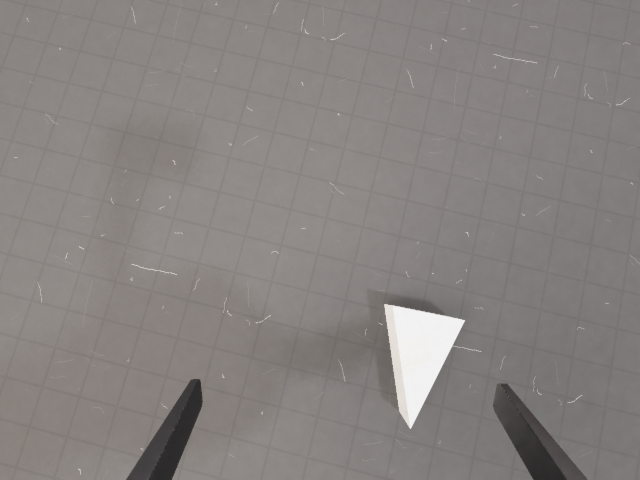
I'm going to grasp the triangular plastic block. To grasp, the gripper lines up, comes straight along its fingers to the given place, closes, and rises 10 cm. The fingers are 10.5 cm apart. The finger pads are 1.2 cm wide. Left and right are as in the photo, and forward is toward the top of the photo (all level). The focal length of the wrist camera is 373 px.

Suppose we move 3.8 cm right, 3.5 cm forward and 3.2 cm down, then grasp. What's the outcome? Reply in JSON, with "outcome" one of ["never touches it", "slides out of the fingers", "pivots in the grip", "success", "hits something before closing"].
{"outcome": "never touches it"}

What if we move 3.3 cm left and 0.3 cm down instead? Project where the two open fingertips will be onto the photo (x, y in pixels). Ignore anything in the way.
(115, 388) and (402, 392)

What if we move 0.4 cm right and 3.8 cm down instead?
(236, 367) and (465, 370)
